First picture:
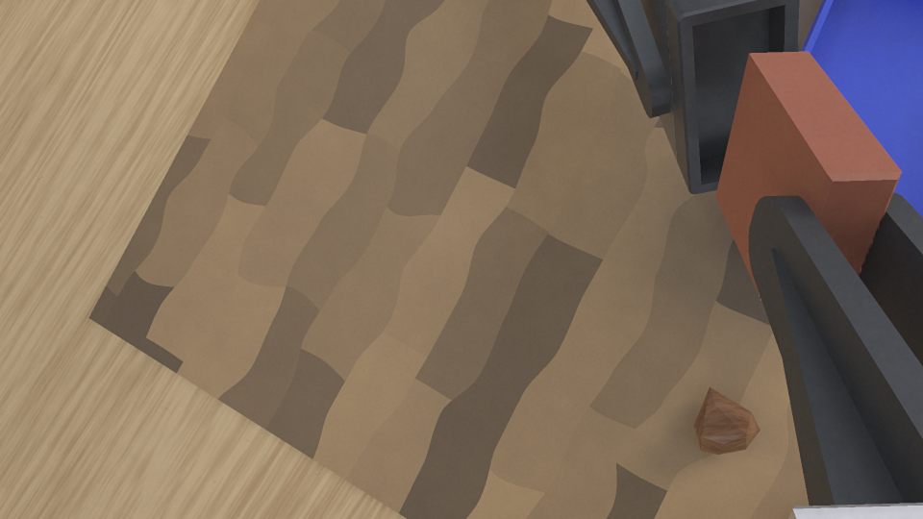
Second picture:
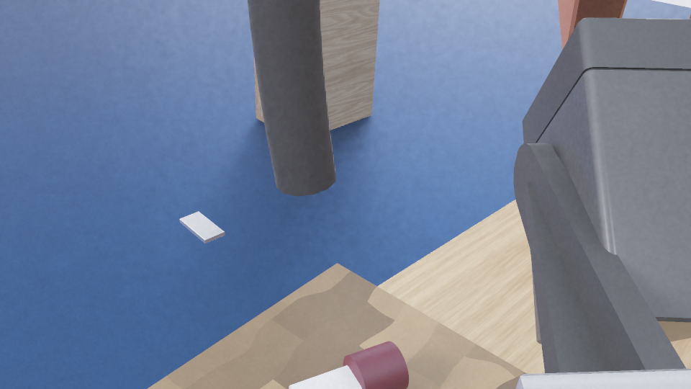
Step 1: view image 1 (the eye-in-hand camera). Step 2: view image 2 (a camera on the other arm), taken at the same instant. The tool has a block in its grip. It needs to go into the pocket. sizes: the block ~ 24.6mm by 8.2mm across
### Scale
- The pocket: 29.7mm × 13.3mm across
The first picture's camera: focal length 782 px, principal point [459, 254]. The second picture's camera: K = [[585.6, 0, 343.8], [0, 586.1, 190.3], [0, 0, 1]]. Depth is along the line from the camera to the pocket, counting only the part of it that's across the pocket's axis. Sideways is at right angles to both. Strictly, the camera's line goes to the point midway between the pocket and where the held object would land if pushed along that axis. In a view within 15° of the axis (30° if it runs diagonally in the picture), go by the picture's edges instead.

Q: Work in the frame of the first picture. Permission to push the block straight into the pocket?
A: No. Turn the block 12.5 degrees counterclockwise, as seen from its rear end. Then push it straight in.

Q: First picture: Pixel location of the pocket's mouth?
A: [739, 102]

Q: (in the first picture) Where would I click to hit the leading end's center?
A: [757, 127]

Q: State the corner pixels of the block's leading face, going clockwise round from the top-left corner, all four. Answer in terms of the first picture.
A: [751, 55], [801, 53], [763, 190], [718, 191]

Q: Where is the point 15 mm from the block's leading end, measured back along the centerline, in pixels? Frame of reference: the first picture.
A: [791, 186]

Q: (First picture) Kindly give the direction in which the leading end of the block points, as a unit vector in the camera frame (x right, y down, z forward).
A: [-0.02, -0.65, 0.76]

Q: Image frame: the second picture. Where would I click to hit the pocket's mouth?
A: [598, 78]

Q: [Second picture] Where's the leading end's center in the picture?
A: [595, 26]

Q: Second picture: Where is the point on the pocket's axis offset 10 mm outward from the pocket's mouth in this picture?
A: [592, 28]

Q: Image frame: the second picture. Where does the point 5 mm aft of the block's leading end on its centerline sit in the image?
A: [592, 2]

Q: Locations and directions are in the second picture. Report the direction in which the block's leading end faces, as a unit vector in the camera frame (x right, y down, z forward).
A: [-0.04, 0.94, -0.33]

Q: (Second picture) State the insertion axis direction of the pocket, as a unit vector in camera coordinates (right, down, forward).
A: [-0.04, 0.94, -0.33]

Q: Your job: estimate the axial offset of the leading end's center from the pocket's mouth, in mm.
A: 9.4 mm

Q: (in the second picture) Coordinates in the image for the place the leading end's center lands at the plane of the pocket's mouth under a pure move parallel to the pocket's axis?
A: [601, 74]

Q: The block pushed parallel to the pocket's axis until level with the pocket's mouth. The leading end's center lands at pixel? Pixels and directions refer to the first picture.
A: [739, 95]
